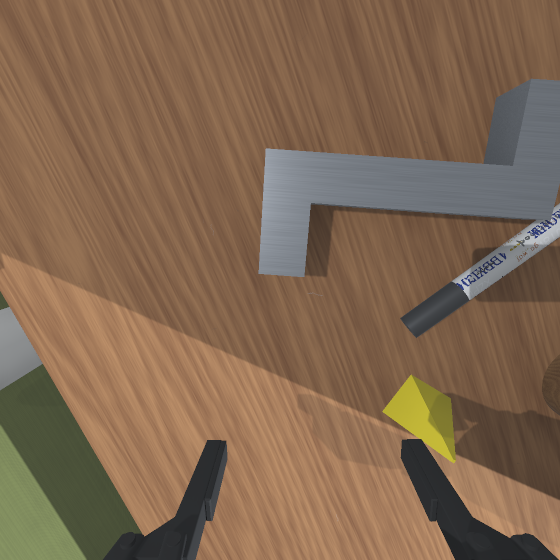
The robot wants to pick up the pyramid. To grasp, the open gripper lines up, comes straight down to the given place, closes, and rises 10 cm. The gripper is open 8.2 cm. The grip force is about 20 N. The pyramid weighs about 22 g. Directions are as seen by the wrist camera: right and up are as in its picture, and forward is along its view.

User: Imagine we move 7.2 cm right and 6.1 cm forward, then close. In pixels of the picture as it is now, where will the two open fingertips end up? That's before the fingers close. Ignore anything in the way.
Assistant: (349, 400) and (474, 399)

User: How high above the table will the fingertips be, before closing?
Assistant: 1.9 cm

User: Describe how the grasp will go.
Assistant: A finger catches its edge, and pushes it aside.

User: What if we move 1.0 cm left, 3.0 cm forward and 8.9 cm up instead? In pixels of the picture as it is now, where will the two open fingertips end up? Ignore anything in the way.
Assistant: (218, 266) and (363, 263)

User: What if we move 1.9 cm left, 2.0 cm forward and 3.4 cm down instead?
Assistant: (198, 493) and (351, 493)

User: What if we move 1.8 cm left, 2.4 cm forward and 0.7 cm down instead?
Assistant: (201, 438) and (350, 437)

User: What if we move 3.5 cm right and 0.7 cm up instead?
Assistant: (300, 434) and (475, 433)
